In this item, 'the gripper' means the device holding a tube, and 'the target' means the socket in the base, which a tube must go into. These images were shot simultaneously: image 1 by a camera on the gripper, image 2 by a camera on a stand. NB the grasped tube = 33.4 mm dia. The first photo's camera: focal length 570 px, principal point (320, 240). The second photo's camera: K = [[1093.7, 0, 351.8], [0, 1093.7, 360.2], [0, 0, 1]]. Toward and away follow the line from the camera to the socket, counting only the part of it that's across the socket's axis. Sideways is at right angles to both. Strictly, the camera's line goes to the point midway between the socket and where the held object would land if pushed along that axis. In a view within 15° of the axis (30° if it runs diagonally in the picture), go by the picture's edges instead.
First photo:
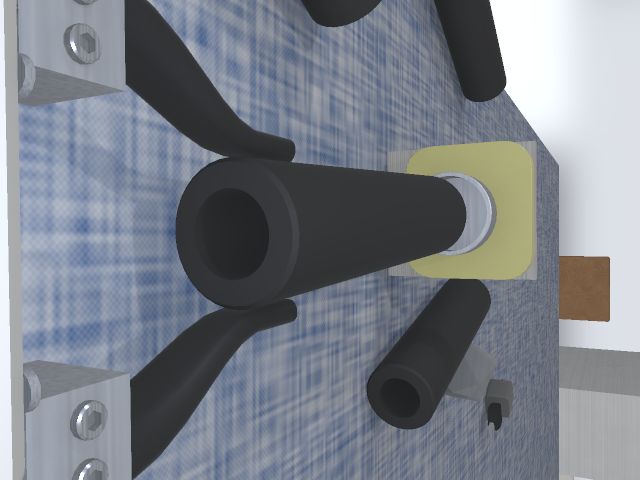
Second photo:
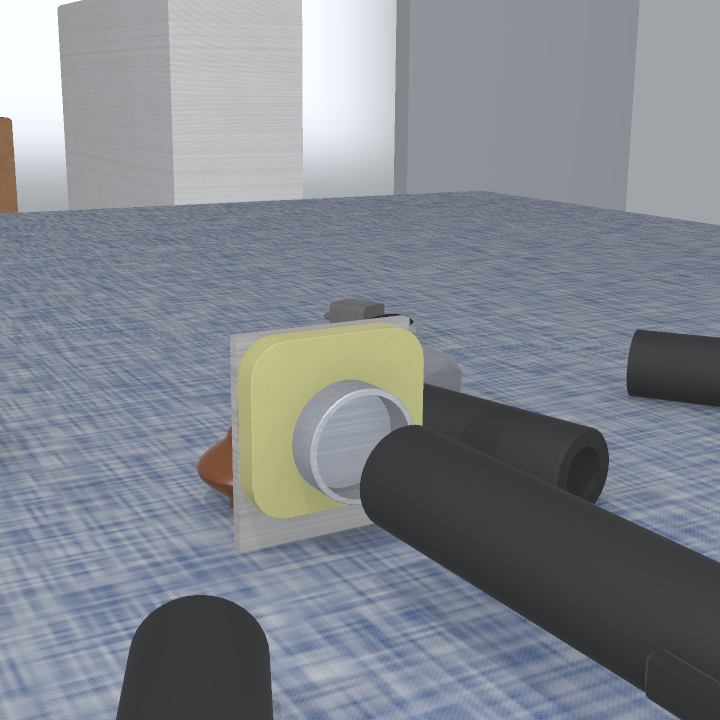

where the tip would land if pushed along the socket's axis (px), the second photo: (367, 456)
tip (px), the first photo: (427, 215)
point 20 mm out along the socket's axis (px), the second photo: (398, 466)

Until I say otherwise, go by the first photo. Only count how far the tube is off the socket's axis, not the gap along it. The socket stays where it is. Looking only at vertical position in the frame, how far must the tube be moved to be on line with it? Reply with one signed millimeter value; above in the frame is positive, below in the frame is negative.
+1.4 mm
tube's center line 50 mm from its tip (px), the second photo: (515, 537)
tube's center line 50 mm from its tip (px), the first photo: (382, 219)
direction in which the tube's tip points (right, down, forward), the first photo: [0.48, -0.07, 0.88]
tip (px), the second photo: (405, 477)
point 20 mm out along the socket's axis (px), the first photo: (436, 212)
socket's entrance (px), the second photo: (364, 447)
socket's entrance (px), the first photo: (448, 213)

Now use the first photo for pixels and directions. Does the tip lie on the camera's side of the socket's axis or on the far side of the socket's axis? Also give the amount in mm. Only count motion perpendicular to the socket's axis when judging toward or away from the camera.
far side, 3.0 mm

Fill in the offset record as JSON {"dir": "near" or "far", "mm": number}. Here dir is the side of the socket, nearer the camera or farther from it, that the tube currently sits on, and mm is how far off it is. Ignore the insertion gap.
{"dir": "far", "mm": 3.0}

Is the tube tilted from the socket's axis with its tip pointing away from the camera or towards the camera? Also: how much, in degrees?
towards, 1 degree

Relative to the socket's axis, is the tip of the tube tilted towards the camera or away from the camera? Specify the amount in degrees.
towards, 1 degree
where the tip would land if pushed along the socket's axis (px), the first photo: (441, 216)

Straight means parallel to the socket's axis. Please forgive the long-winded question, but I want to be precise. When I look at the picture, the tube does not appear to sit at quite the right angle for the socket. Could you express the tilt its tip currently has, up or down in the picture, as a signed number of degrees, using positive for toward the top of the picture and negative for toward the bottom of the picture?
+3°

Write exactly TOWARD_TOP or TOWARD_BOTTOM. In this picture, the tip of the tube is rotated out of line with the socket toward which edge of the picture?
TOWARD_TOP

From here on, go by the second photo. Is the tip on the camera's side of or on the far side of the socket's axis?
far side
